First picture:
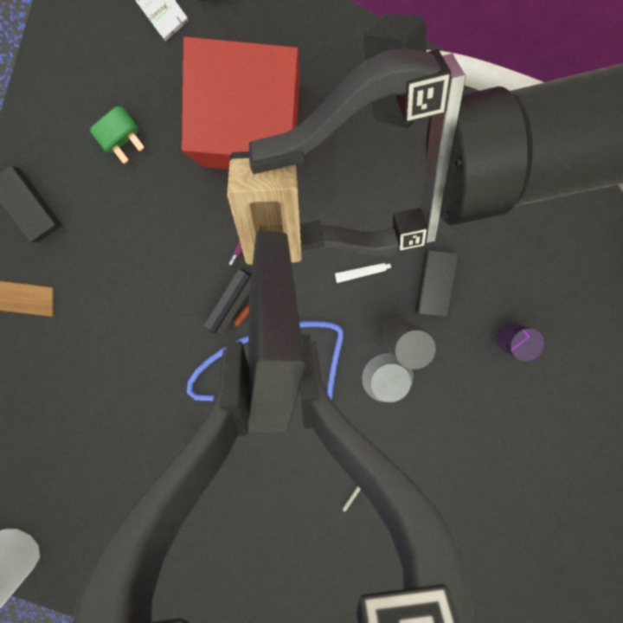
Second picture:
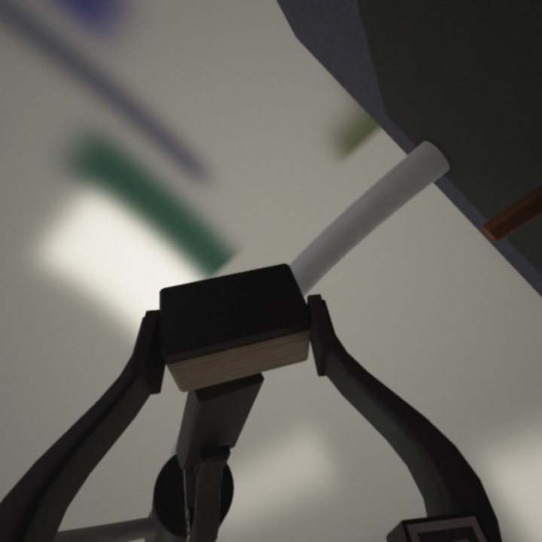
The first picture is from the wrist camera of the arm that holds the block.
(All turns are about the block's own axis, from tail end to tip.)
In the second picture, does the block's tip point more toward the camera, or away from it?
toward

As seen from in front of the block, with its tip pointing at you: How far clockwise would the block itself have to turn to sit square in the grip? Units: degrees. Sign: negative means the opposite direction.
13.9

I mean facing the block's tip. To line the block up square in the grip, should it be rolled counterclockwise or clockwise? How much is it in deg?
clockwise, 13.9°
